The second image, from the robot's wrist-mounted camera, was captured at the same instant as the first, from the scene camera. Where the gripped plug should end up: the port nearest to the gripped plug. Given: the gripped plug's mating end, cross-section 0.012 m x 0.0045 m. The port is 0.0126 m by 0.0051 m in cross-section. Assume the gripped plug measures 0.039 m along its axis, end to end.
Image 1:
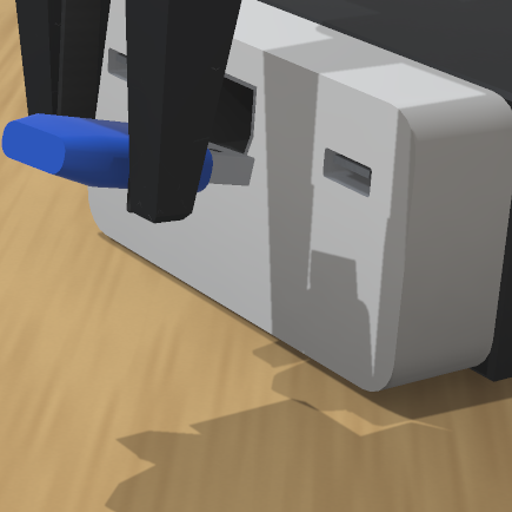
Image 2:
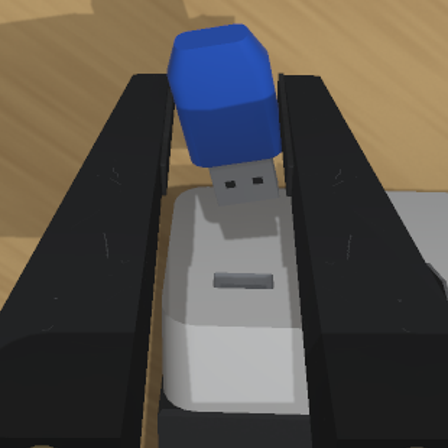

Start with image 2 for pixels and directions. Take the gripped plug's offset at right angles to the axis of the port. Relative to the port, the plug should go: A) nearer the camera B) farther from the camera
B

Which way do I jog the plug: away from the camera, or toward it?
away

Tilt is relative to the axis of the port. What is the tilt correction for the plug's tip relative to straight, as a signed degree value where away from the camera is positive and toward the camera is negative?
-13°

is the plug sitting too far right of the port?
yes

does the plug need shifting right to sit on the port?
no

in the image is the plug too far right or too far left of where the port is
too far right

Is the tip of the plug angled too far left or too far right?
Too far right

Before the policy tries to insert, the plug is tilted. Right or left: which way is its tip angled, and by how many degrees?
Right, 11 degrees
